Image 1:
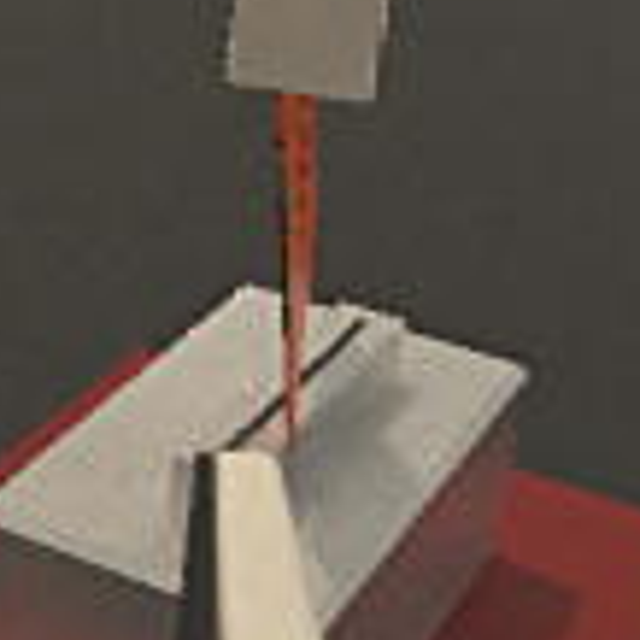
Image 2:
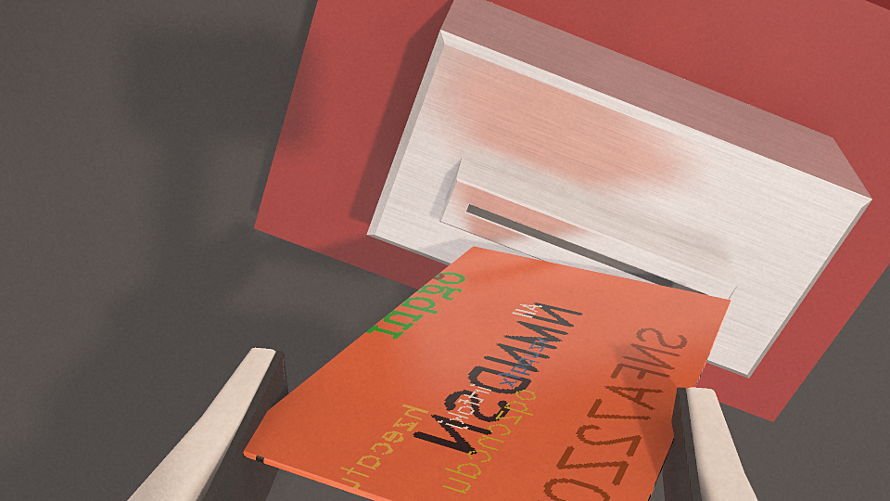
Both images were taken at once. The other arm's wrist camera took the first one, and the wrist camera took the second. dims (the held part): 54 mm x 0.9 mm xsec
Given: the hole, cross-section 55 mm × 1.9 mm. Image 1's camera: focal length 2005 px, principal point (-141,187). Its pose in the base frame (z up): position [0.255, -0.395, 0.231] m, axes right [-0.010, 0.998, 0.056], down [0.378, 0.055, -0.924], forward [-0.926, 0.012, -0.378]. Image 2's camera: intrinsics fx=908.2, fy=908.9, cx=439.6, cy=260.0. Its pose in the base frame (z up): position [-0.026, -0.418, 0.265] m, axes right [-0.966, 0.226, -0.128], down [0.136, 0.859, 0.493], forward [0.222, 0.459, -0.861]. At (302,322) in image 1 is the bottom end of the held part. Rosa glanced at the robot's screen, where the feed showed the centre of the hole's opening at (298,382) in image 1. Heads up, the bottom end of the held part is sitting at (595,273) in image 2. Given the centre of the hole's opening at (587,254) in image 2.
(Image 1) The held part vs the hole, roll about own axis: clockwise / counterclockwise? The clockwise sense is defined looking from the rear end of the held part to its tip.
Counterclockwise

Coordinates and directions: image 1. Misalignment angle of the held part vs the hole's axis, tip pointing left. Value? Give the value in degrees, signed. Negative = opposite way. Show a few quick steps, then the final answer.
Tip at (302,322)
30 mm back along its center line: (298,164)
If it were straight, that would be at (331,135)
The difference has a component of 27.7 px left
At about 7.21 px/mm, that's 27.7 / 7.21 = 3.8 mm
Its rear end leans asin(3.8 / 30) = 7° that way, so its tip points right
So: -7

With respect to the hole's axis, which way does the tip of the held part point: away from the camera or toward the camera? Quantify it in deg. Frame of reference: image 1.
Away, 18°

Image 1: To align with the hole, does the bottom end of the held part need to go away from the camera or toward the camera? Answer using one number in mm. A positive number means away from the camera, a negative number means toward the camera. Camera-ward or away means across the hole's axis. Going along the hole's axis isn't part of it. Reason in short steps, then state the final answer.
Image 1: tip at (302,322), hole at (298,382)
Image 2: tip at (595,273), hole at (587,254)
Let g be the gap along the axis, d the offset away from image 1's camera, and s the offset to the right in image 1
s ≈ -0.8 mm
In image 1 it looks 8.9 mm out along the axis: 0.9 g + 0.44 d = 8.9
In image 2 it looks 1.4 mm across the axis (right is positive): 0.99 d - 0.13 s = 1.4
Solving: g = 9.2 mm, d = 1.3 mm
So: -1.3

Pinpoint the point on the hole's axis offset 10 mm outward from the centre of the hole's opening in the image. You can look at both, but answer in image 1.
(308,322)

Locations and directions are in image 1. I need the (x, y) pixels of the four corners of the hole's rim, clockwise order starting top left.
(219,450), (356,319), (367,322), (232,454)

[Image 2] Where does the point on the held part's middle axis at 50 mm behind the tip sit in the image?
(506,380)

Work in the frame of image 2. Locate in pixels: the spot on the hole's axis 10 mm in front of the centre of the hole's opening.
(588,278)

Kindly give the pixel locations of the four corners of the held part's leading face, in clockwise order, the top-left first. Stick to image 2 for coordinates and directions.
(479,247), (723,298), (723,302), (479,250)

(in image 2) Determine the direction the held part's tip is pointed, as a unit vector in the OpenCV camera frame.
[0.42, -0.33, 0.85]

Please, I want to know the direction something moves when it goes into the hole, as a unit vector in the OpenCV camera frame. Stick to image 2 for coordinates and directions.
[0.13, -0.49, 0.86]

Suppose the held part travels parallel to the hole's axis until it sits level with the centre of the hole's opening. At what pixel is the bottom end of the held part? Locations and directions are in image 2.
(594,251)

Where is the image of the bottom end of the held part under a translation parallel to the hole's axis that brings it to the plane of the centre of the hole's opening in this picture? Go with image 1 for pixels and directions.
(294,377)

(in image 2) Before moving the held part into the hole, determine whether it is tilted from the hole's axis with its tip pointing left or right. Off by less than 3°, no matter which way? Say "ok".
Right

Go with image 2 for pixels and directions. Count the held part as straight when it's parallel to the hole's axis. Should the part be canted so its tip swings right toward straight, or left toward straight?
Left
